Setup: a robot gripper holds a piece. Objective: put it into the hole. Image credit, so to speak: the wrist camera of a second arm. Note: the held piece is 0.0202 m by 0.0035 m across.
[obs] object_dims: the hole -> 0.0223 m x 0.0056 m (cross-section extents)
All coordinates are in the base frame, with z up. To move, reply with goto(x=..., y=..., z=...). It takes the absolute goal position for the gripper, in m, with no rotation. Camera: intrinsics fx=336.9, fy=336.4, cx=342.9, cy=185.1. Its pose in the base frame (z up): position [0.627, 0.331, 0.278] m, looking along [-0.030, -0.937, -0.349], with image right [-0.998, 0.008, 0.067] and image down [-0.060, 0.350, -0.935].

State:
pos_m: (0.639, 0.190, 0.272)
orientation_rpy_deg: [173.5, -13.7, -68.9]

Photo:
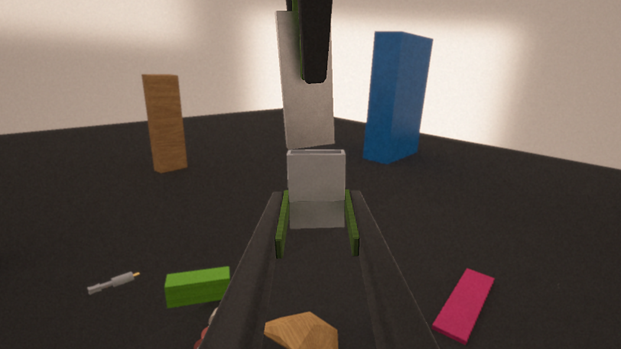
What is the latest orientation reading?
[173.5, -13.7, -68.9]
